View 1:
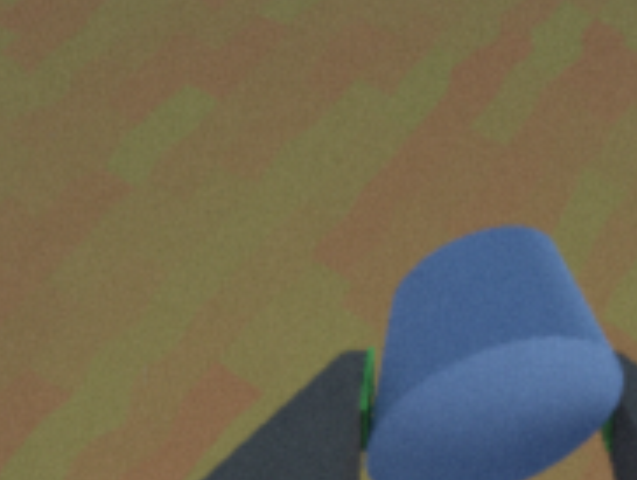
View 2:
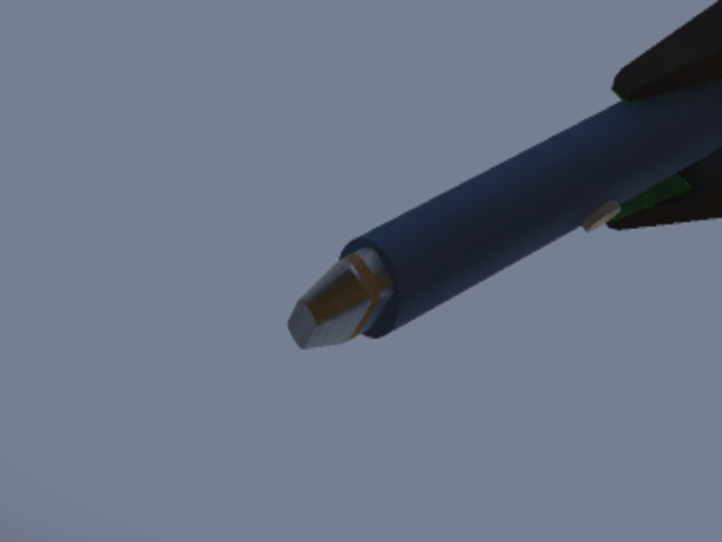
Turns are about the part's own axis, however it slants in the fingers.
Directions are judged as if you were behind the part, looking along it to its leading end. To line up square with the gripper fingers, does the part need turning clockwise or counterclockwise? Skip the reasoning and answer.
Clockwise
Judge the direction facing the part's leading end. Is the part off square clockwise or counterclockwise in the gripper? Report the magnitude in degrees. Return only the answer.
Clockwise, 25 deg
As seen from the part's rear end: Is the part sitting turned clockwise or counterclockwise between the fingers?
Counterclockwise
